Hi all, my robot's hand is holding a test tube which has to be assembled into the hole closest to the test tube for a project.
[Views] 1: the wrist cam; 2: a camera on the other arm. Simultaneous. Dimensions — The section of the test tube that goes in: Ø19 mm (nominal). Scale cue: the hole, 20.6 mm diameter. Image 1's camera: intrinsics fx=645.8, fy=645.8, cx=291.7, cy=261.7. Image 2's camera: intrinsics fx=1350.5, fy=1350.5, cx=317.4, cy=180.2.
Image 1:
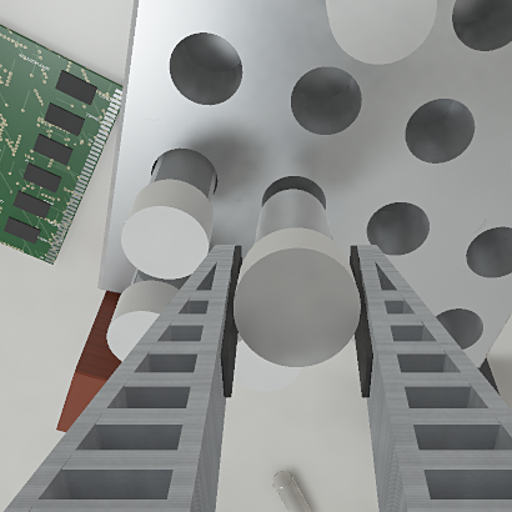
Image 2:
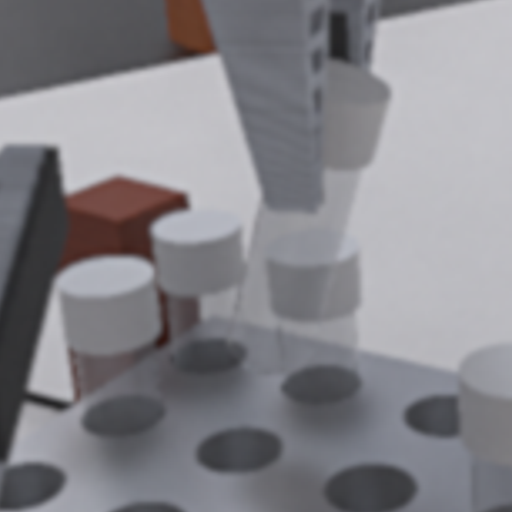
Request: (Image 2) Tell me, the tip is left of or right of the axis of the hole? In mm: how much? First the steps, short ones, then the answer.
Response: Tip at [267, 352], hole at [239, 449]
Gap along the axis ≈ 25.6 mm
Pushed straight in, it lands at [276, 453]
Its miss has a component of 36.4 px right
Scale that way ≈ 4.36 px/mm
Offset = 36.4 / 4.36 = 8.3 mm
=> right, 8.3 mm

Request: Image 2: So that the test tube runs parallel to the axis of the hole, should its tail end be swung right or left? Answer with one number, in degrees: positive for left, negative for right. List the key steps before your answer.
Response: Tip at [267, 352]
50 mm back along its center line: [318, 153]
If it were straight, that would be at [250, 139]
The difference has a component of 65.8 px right
At about 4.79 px/mm, that's 65.8 / 4.79 = 13.7 mm
Its tail end leans asin(13.7 / 50) = 16° that way, so its tip points left
=> +16

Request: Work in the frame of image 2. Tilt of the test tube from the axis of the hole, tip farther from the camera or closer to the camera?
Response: farther
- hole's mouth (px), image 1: [294, 204]
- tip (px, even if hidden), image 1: [292, 222]
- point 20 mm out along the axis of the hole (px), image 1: [294, 238]
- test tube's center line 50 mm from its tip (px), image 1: [295, 279]
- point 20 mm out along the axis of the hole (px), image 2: [232, 372]
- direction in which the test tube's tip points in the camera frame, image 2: [-0.23, 0.88, 0.42]
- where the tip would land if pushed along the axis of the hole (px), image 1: [292, 179]

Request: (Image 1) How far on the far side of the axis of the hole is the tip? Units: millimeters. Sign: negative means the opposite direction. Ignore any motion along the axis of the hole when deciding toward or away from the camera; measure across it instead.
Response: -8.9
